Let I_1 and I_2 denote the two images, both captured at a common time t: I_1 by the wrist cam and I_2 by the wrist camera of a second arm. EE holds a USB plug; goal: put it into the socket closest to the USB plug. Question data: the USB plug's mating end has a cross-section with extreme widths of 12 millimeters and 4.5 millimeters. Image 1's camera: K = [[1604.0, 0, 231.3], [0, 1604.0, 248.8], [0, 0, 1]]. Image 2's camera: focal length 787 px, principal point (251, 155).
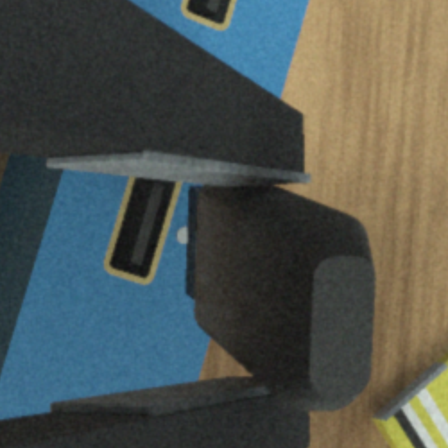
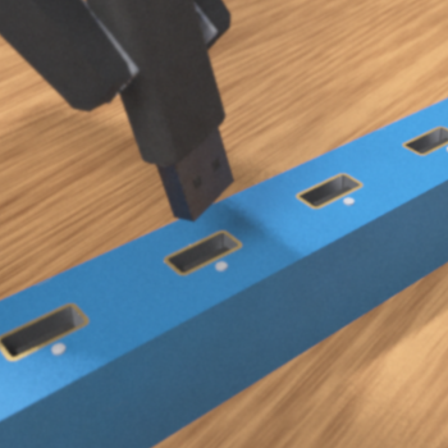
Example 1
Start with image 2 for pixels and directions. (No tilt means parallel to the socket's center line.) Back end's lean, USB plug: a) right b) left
b
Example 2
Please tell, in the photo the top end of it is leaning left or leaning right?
left
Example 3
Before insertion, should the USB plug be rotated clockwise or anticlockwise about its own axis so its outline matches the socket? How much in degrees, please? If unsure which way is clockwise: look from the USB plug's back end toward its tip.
18° clockwise
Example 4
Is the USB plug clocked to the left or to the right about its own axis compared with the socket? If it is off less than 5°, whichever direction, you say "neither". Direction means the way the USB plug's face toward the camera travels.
Right
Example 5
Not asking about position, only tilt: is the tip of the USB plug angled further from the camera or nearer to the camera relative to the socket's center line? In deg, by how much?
2° nearer
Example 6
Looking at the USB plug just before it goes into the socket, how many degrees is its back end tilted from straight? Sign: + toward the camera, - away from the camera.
-2°
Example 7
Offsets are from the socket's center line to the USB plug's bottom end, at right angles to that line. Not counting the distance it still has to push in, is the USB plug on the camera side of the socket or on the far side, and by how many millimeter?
On the camera side, 2.9 mm.
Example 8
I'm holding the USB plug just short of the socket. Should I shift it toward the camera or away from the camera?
I should shift it away from the camera.
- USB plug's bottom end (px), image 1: (206, 239)
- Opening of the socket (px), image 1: (143, 221)
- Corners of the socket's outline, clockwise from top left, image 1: (139, 163), (177, 177), (147, 279), (108, 267)
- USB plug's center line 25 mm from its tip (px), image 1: (261, 274)
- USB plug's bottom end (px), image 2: (205, 199)
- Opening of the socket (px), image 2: (203, 252)
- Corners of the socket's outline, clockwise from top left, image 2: (166, 259), (222, 232), (239, 245), (182, 273)
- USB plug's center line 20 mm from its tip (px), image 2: (172, 95)
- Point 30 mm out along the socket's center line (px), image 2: (197, 104)
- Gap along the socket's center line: 13.5 mm
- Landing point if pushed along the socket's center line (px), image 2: (207, 262)
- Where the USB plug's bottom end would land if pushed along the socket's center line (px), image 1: (161, 238)
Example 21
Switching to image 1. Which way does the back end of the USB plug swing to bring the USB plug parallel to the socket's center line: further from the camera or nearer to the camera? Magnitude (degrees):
11° further
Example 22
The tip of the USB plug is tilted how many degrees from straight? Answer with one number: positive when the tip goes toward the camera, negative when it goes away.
-11°
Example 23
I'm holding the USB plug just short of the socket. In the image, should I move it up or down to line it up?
up
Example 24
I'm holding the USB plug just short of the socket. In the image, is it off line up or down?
down
